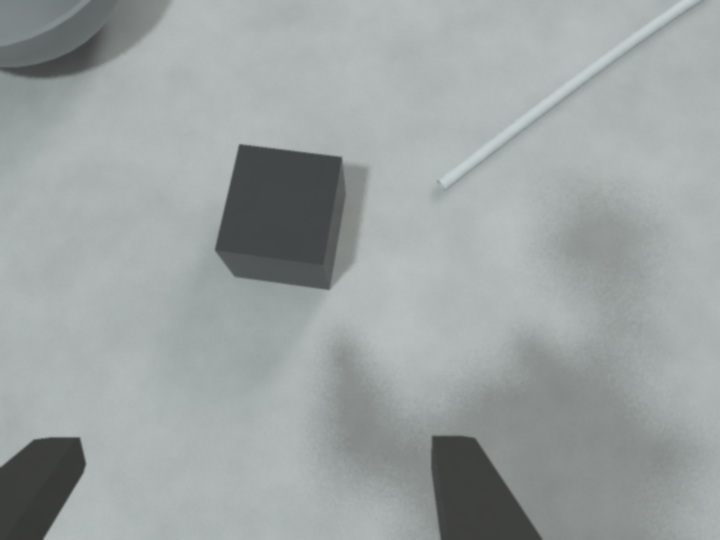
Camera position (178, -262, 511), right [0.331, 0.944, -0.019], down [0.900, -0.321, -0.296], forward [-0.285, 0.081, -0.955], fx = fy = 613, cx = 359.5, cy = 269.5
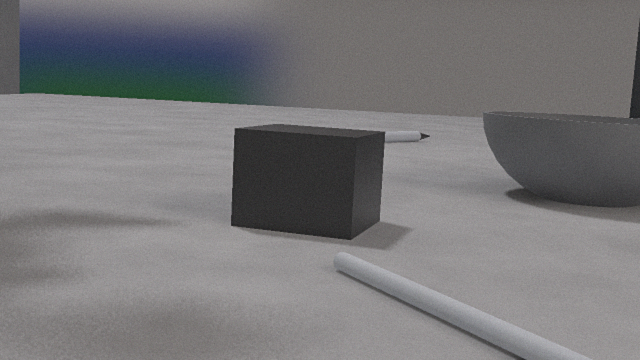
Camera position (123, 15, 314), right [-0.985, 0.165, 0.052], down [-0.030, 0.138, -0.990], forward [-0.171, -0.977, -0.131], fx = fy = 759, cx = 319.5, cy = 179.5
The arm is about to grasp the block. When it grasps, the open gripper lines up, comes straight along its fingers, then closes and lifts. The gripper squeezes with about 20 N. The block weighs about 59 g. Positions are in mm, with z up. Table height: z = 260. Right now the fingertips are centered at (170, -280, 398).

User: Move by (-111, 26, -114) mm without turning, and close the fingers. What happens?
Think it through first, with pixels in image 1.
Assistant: Open fingertips: (214, 166) and (365, 164)
Their height above the table: 24 mm
Way in: clear.
The fingers overlap it by 17 mm from their tips.
Width at the pads: 43 mm
Once gripped, the pads press on it about 5° from head-on.
Weight: about 59 g
Center of mass: (286, 219)
The pads can hold that.
Answer: It's held firmly, and lifts cleanly.

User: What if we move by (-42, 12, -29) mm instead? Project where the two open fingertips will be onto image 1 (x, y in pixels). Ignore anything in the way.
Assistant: (148, 268) and (402, 266)

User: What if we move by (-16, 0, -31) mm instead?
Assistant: (128, 385) and (394, 384)
